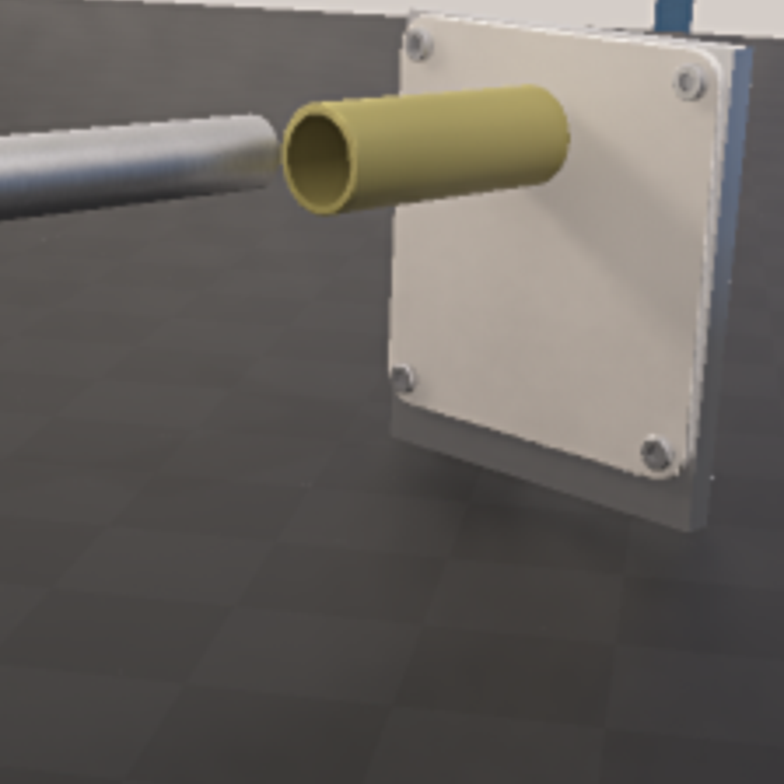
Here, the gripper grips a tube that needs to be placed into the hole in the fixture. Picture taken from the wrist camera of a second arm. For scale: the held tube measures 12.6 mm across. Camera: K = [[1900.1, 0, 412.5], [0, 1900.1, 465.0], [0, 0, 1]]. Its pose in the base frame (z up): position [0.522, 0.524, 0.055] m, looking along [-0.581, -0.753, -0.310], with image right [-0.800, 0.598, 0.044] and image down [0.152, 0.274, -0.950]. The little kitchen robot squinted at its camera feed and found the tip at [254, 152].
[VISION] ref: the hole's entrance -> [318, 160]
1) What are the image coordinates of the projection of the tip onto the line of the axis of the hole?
[317, 160]

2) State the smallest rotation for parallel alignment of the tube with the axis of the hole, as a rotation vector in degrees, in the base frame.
[0, 0, 0]

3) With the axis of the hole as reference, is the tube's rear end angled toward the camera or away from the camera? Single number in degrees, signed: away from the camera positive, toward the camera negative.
0

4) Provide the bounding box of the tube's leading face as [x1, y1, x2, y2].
[230, 114, 279, 189]

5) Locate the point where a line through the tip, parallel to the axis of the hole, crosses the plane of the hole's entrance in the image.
[255, 152]

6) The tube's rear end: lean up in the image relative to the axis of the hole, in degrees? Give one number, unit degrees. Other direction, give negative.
0

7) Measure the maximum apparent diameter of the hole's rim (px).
93 px

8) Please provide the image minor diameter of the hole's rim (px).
63 px

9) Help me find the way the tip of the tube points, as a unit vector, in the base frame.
[-0.99, -0.17, 0.00]

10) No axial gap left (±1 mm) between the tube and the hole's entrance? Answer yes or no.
Yes

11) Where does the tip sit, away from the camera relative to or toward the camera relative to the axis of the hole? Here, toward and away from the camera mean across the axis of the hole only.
Away

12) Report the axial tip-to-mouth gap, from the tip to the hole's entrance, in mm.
0.2 mm

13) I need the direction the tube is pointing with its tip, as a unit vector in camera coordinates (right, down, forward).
[0.69, -0.19, 0.70]
